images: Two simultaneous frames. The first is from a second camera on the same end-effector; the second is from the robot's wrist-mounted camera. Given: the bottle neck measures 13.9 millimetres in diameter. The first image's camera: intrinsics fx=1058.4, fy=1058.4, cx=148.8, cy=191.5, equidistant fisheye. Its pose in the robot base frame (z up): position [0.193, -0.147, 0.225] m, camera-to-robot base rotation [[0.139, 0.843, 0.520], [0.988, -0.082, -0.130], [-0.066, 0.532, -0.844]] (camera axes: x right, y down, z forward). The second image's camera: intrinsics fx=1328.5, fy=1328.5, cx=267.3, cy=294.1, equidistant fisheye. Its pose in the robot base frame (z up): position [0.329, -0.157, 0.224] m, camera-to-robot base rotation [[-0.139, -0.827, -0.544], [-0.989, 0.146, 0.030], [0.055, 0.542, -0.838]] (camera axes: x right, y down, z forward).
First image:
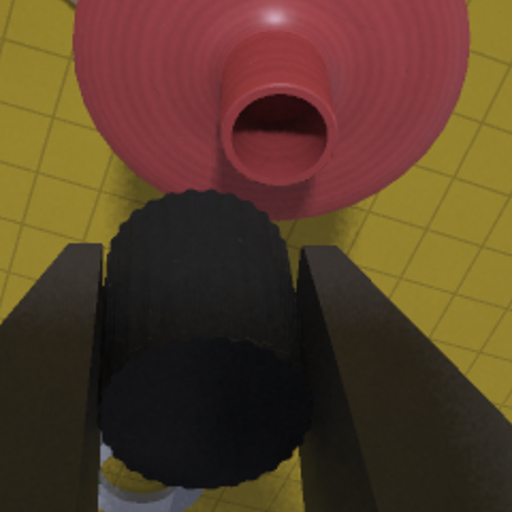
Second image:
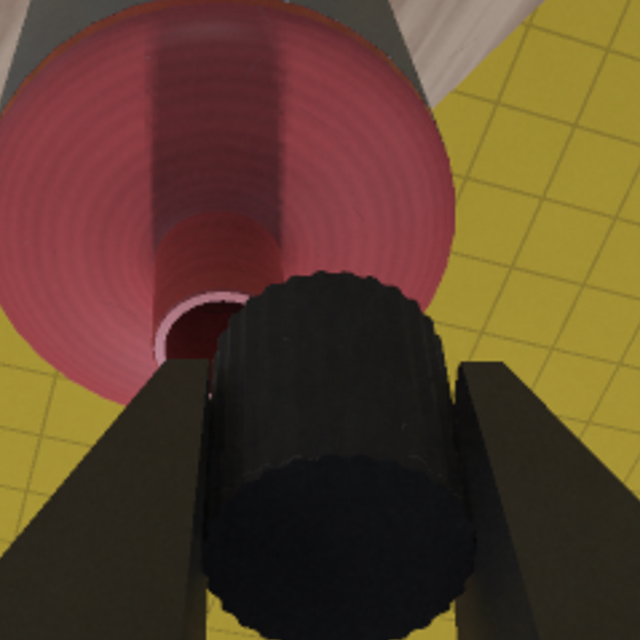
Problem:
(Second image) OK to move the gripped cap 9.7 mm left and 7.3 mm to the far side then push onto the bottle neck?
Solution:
Not yet. Tilt the gripped cap's back end 3° right, pivoting on its leading end. Then make that move, and push it straight on.
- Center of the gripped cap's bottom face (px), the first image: (197, 266)
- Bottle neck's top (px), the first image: (279, 137)
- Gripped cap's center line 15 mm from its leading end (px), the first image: (202, 356)
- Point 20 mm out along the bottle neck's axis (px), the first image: (287, 233)
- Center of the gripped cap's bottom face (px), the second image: (329, 369)
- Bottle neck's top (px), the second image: (221, 348)
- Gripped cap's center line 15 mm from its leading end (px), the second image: (335, 482)
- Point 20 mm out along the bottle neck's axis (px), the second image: (228, 481)
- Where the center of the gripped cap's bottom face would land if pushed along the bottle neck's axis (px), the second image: (314, 276)
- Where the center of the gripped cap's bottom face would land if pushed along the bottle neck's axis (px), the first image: (201, 192)
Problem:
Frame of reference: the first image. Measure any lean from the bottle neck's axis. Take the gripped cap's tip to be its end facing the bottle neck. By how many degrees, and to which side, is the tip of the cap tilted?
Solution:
3° to the left
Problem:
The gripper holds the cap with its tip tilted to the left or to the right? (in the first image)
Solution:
The tip is tilted to the left.
